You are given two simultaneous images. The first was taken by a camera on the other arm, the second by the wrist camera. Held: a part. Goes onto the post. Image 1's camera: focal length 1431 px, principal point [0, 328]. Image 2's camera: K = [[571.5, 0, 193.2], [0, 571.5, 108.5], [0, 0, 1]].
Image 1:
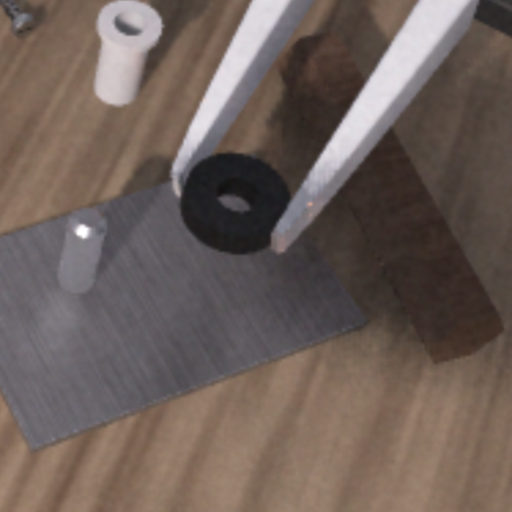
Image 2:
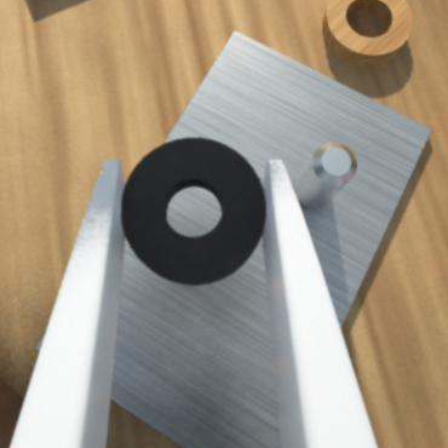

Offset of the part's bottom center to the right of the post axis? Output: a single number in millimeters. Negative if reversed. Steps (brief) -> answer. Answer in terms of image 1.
Bottom at [231, 212], post at [88, 217]
Gap along the axis ≈ 12.7 mm
Pushed straight on, it lands at [220, 243]
Its miss has a component of 133.5 px to the right
Scale that way ≈ 4.2 px/mm
Offset = 133.5 / 4.2 = 31.8 mm
Final answer: 31.8
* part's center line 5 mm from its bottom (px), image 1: [236, 198]
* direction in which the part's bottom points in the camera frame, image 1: [-0.09, 0.53, 0.84]
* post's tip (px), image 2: [336, 161]
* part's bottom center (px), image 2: [194, 214]
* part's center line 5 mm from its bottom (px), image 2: [193, 208]
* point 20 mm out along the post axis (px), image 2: [361, 129]
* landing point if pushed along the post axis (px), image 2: [195, 225]
